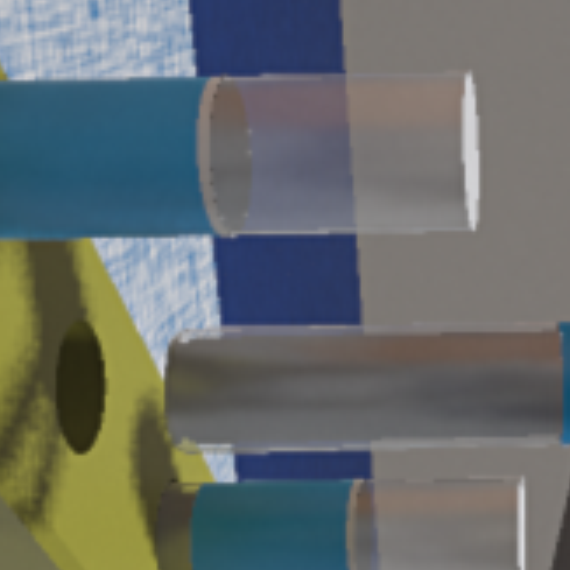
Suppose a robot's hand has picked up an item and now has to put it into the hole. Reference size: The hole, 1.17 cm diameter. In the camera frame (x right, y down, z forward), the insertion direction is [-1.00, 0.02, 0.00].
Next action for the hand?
Swing the item's back end 6° closer to the camera, pivoting on its tip. Shift the item 0.5 mm up in the image and 0.5 mm farther from the camera. Then slide it straight in.
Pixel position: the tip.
(176, 391)
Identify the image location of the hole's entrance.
(81, 386)
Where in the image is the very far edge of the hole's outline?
(105, 386)
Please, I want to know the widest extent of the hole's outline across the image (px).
135
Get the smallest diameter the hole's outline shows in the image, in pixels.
50
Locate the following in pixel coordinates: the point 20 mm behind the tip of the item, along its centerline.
(410, 386)
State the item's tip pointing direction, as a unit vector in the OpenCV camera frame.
[-1.00, 0.02, -0.09]
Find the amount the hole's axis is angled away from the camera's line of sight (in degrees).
70
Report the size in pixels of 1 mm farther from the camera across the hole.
4.3
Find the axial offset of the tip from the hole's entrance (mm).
8.3
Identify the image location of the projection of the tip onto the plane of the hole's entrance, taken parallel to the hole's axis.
(79, 392)
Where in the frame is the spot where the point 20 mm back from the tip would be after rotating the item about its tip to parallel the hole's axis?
(408, 386)
